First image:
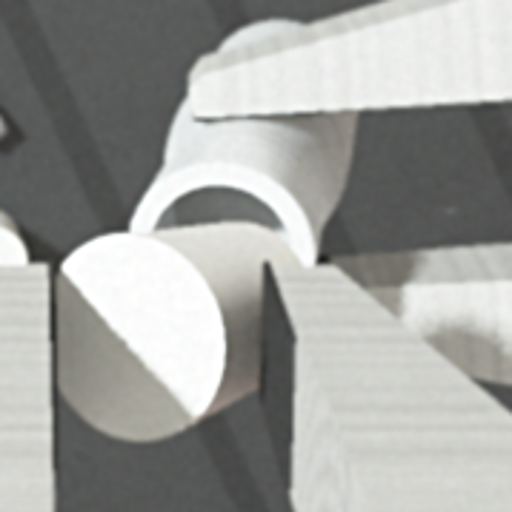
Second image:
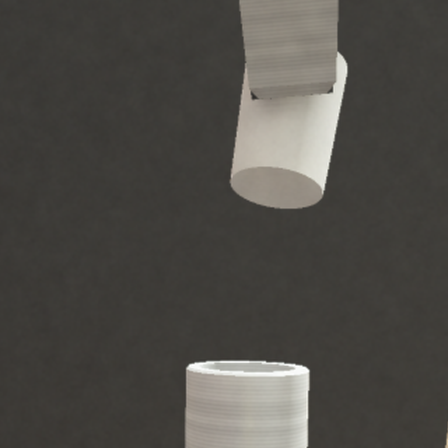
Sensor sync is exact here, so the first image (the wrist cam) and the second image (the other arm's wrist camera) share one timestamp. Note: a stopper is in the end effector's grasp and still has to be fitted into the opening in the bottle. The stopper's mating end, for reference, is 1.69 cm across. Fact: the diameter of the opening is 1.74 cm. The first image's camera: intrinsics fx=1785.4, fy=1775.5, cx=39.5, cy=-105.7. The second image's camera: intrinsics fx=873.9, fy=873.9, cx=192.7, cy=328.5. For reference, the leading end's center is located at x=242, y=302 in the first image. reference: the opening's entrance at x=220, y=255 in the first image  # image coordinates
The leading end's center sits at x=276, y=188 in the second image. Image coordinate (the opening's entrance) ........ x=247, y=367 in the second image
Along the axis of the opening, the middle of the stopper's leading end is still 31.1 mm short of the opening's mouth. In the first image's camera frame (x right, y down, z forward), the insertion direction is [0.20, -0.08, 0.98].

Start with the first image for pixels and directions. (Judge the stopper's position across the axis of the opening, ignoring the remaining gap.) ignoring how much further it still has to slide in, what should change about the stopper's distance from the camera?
make it farther

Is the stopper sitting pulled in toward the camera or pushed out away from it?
Pulled in toward the camera, 5.8 mm.

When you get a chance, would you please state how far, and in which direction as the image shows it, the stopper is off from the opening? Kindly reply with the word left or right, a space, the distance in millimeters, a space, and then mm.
right 3.8 mm

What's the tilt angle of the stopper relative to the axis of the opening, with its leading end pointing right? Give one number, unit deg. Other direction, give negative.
21

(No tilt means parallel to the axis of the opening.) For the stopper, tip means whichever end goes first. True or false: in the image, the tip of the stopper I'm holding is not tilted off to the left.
True

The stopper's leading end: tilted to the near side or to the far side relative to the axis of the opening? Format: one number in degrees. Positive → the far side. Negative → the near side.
2

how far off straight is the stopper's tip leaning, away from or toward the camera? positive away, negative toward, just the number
+2°
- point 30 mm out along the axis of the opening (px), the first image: x=189, y=337
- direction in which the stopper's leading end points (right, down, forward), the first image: [0.51, 0.06, 0.86]
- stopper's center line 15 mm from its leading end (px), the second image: x=289, y=110
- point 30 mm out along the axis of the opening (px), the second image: x=251, y=198
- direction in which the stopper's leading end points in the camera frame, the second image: [-0.17, 0.95, -0.26]
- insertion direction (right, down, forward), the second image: [-0.02, 1.00, 0.06]
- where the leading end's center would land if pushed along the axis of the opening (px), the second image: x=272, y=370
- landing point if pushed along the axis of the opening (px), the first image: x=266, y=222

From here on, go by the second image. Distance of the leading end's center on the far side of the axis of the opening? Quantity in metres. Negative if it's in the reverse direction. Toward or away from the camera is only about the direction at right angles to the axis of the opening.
-0.0054
